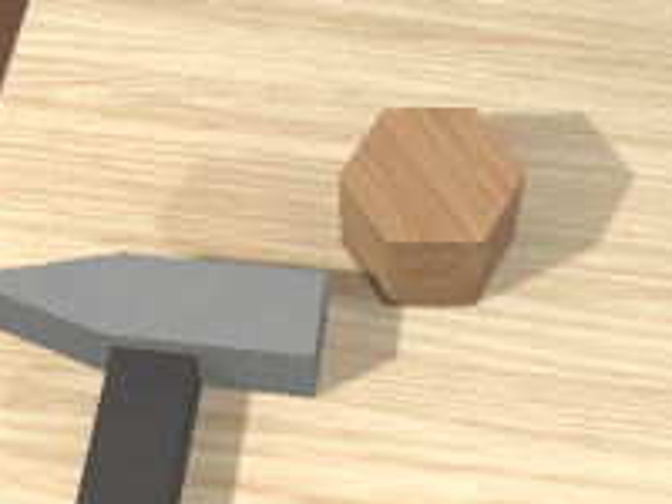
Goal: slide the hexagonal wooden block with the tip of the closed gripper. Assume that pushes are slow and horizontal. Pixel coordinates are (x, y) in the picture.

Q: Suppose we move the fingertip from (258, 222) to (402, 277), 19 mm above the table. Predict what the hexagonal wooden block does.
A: It slides, and turns counterclockwise by about 25° (seen from above).
